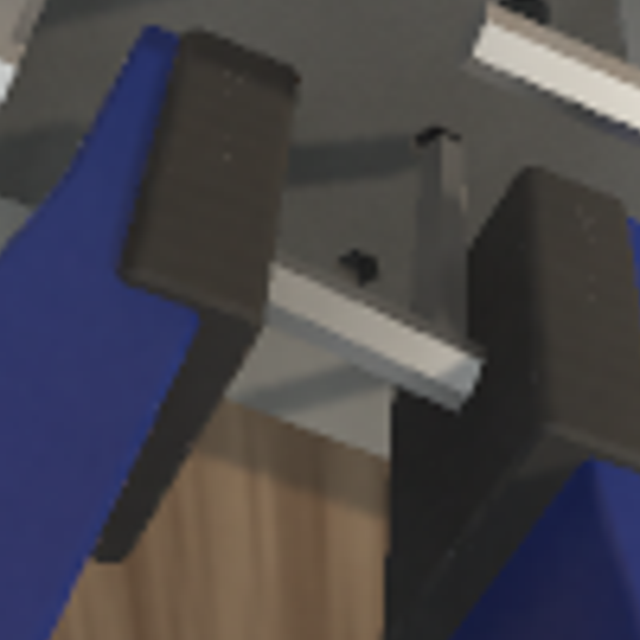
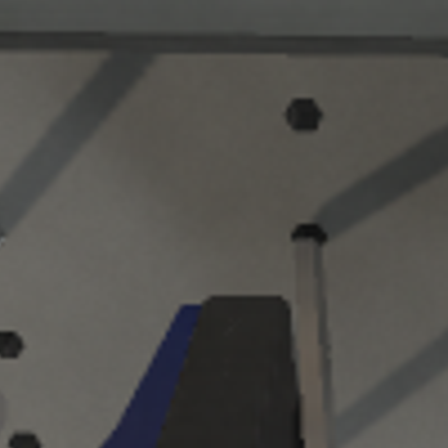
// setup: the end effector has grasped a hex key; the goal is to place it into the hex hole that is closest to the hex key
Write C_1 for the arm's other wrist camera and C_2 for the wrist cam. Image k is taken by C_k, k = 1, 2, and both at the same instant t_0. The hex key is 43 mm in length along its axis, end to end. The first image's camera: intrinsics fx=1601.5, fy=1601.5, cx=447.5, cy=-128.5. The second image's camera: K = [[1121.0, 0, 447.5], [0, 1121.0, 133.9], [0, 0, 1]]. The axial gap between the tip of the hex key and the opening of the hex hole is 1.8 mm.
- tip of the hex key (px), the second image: (303, 248)
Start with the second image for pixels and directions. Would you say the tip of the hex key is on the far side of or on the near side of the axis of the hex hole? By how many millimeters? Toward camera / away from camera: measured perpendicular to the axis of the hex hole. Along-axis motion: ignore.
far side, 0.5 mm
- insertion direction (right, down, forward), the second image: [0.00, -0.43, 0.90]
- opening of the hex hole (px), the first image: (436, 146)
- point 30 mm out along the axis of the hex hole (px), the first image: (427, 392)
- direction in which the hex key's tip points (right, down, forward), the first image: [0.00, -0.17, 0.99]
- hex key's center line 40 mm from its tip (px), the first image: (438, 359)
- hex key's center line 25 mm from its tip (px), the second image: (313, 416)
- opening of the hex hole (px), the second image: (309, 237)
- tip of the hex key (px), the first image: (443, 157)
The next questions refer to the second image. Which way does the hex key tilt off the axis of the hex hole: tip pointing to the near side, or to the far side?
near side
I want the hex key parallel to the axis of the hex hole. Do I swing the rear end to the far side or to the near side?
near side
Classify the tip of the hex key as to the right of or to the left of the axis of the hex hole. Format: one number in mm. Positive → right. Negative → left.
-0.4
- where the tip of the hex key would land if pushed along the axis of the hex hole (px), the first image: (443, 145)
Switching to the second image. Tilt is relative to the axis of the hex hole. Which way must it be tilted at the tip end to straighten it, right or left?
right
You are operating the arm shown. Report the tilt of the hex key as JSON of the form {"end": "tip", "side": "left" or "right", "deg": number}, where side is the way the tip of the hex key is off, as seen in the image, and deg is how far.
{"end": "tip", "side": "left", "deg": 12}
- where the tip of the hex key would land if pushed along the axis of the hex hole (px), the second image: (305, 240)
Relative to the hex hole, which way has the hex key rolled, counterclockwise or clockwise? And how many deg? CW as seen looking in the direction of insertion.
Unclear from this view: probably between 6 degrees clockwise and 28 degrees counterclockwise. A closer look or another angle would help.
